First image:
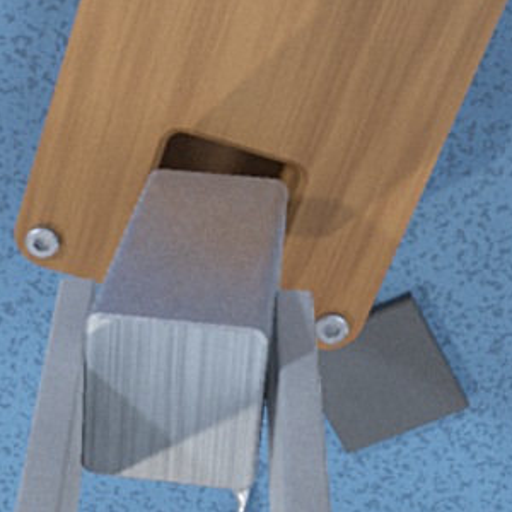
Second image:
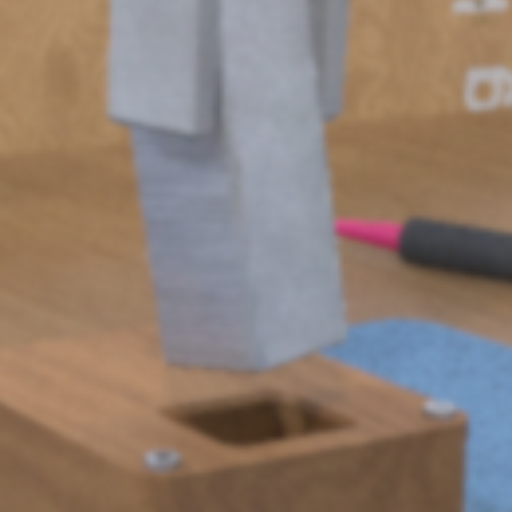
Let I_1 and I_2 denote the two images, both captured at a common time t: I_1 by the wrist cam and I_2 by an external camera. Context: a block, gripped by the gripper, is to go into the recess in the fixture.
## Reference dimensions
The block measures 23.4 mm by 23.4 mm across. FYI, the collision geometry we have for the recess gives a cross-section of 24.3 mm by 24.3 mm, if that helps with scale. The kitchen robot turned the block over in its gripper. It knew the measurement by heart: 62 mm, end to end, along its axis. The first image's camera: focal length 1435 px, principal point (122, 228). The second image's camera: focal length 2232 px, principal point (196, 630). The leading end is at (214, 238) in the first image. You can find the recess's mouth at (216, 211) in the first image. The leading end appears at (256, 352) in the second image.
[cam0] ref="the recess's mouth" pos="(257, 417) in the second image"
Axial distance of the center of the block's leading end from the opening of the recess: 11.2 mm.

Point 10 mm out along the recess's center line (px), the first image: (214, 237)
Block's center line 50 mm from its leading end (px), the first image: (180, 365)
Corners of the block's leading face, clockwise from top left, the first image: (151, 170), (285, 182), (274, 305), (145, 293)
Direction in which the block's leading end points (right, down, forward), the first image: [0.15, -0.34, 0.93]
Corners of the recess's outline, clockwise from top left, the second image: (159, 410), (278, 390), (356, 424), (234, 446)
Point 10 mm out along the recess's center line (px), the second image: (258, 360)
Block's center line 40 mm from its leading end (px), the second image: (224, 113)
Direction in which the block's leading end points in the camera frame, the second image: [0.14, 0.93, 0.33]
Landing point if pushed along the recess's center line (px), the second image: (255, 416)
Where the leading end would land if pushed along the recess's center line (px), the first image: (215, 209)
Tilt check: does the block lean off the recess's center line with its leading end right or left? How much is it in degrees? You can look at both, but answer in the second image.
Right, 8 degrees
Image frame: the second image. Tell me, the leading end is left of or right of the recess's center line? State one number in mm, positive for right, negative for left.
0
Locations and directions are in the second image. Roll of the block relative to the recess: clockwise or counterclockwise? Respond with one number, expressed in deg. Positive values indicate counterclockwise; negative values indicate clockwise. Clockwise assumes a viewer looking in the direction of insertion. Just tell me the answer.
15
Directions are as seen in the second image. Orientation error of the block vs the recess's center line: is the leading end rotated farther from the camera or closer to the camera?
Closer
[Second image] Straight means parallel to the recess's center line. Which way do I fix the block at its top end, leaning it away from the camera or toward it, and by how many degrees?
Toward the camera, 2°
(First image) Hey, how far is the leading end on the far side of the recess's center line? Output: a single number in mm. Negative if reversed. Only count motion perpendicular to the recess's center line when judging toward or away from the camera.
0
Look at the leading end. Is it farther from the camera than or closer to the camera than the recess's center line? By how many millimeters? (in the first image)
0 mm
